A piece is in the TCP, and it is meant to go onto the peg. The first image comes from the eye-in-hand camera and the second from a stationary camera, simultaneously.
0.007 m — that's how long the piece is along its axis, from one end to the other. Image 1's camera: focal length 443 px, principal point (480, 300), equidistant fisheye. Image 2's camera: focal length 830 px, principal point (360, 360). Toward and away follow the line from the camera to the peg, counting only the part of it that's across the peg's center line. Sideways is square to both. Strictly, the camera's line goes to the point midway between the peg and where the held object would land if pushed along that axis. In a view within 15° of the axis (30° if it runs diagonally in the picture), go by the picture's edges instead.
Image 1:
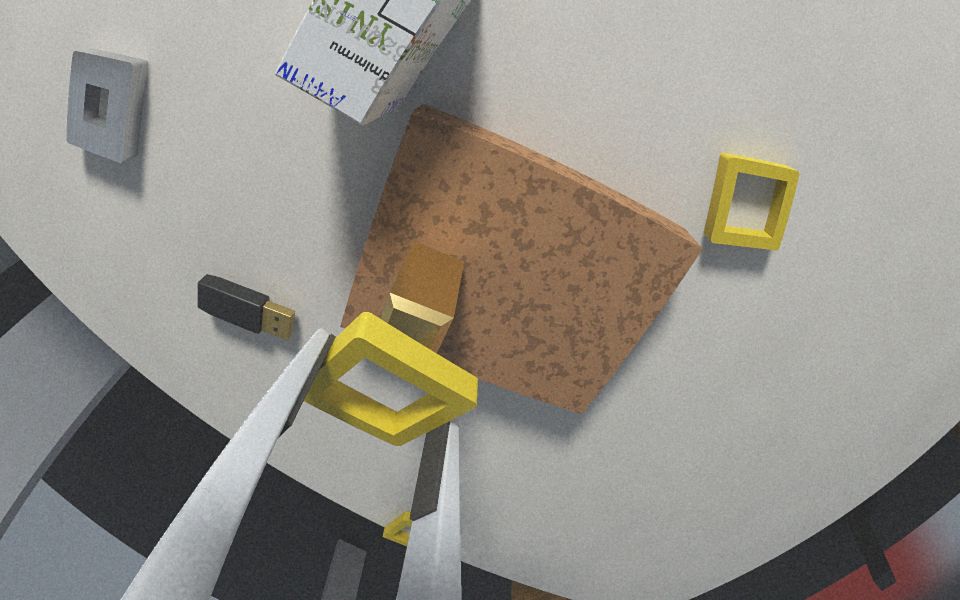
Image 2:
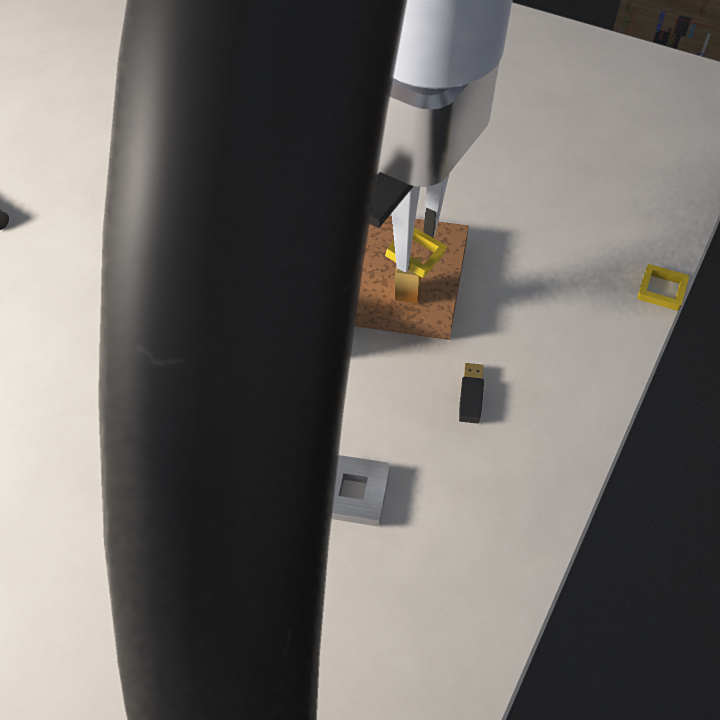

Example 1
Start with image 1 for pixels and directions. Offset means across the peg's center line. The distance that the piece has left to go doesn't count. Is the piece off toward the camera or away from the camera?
away from the camera
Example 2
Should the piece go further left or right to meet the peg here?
right
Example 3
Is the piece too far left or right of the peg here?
left
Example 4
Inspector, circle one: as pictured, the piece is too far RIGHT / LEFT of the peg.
Left
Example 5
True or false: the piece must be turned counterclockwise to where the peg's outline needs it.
True
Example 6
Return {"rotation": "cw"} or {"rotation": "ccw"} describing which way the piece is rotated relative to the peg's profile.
{"rotation": "cw"}
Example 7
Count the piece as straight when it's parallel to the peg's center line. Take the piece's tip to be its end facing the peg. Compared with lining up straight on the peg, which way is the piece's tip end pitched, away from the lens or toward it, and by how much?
Toward the lens, 12°
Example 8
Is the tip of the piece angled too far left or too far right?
Too far left
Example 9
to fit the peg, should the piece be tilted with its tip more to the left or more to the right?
right
